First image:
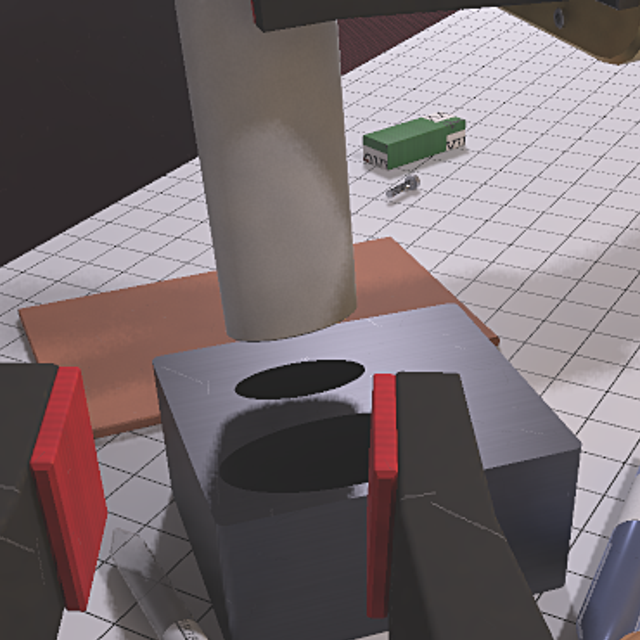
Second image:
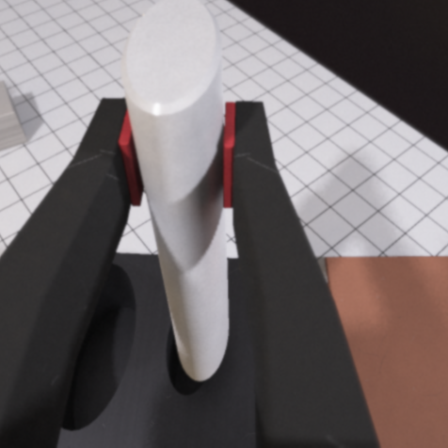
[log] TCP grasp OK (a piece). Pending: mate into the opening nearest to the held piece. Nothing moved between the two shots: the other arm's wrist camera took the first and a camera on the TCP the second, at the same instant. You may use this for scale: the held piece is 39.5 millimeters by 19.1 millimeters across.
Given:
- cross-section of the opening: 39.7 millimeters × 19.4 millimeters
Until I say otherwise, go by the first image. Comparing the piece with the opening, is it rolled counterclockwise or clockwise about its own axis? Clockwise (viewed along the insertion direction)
counterclockwise
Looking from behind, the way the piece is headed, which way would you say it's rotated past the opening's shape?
Counterclockwise.
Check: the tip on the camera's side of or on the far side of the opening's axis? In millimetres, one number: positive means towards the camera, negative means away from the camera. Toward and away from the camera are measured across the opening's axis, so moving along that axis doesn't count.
-5.2
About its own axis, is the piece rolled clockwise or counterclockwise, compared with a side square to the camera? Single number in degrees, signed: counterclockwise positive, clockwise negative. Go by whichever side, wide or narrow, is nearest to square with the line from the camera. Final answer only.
15
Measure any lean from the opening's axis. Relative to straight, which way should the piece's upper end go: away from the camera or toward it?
Its upper end should go away from the camera.
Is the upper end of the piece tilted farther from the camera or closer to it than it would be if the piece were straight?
closer
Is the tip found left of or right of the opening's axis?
left
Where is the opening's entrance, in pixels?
[300, 379]
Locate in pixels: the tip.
[292, 322]
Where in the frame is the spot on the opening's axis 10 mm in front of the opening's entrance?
[298, 349]
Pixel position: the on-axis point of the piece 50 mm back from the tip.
[273, 154]
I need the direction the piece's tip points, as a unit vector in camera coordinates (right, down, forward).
[0.07, 0.77, 0.64]
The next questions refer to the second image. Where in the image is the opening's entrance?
[191, 342]
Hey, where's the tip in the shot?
[203, 328]
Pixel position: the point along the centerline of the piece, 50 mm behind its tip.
[195, 254]
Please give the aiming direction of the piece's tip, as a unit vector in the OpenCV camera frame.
[0.00, 0.68, 0.73]
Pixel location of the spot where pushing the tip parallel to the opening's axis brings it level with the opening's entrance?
[204, 343]
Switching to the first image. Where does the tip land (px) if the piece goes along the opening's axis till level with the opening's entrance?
[295, 370]
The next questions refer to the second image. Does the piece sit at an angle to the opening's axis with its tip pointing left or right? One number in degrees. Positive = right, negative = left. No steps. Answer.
1
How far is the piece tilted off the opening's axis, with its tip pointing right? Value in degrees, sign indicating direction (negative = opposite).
1
